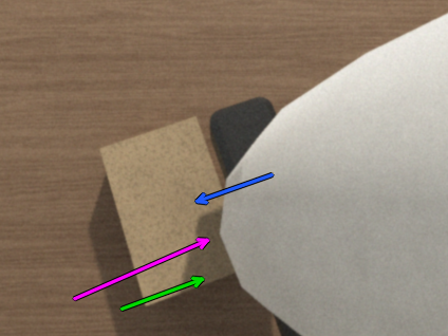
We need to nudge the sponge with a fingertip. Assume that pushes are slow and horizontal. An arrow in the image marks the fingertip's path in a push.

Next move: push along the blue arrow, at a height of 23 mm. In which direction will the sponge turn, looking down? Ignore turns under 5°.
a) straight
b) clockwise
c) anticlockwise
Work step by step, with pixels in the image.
The push goes from (271, 175) to (197, 201).
In the image, it goes mostly left.
The center of mass is at (174, 207).
The push's line passes through the center of mass.
Pushing left, through the center of mass, slides it with almost no turn.
Answer: a
